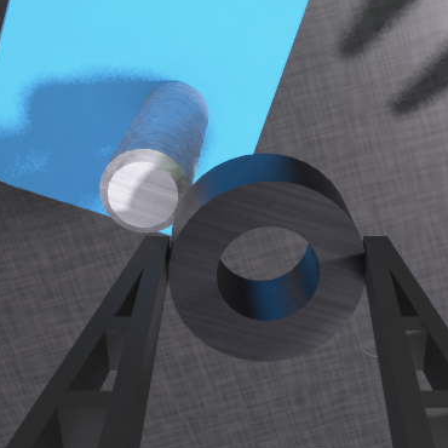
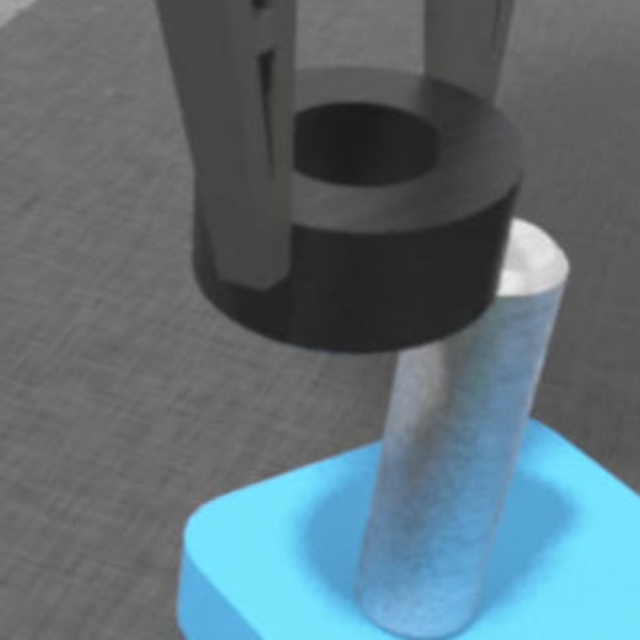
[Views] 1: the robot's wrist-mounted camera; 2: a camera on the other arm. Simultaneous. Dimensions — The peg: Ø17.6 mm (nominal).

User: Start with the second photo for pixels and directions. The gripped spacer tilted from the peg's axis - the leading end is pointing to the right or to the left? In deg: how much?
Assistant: Right, 2°
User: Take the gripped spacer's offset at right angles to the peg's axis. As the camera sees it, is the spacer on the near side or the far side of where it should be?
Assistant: the near side
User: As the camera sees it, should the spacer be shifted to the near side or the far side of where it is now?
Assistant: the far side
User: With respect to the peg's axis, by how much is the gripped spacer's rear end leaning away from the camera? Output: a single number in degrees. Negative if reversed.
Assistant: -4
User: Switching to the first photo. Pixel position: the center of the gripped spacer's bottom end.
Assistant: [261, 238]
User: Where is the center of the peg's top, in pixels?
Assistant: [143, 195]
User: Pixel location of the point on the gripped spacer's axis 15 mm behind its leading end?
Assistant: [268, 273]
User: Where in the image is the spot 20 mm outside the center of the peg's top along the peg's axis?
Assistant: [125, 237]
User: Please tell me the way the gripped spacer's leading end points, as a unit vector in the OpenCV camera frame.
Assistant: [-0.08, -0.29, 0.95]
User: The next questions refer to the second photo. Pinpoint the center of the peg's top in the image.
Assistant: [497, 242]
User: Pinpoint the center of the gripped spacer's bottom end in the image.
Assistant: [344, 263]
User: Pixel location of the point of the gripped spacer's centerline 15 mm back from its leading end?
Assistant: [357, 144]
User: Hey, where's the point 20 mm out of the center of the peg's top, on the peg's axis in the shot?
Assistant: [534, 85]
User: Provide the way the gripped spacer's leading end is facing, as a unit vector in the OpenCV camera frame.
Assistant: [0.04, 0.72, 0.69]
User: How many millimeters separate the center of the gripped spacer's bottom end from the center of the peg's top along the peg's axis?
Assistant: 4 mm
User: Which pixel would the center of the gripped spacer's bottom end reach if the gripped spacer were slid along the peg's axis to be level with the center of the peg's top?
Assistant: [339, 293]
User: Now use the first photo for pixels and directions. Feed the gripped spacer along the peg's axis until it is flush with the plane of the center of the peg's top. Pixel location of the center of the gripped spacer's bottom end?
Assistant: [262, 230]
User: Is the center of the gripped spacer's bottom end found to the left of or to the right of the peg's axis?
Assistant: Right
